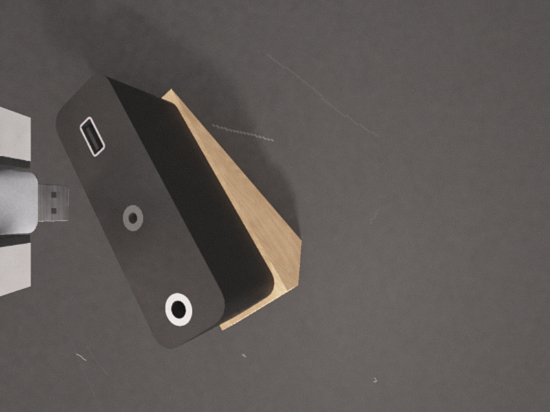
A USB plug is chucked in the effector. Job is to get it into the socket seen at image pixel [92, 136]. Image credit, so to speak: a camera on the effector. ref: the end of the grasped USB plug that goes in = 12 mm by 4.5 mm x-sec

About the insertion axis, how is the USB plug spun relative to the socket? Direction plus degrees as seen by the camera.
CW 33°
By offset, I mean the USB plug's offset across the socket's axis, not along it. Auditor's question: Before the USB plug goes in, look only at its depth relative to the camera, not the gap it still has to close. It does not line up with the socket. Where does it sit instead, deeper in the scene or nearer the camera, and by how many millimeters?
Deeper in the scene, 1.4 mm
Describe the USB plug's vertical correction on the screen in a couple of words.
Move it up
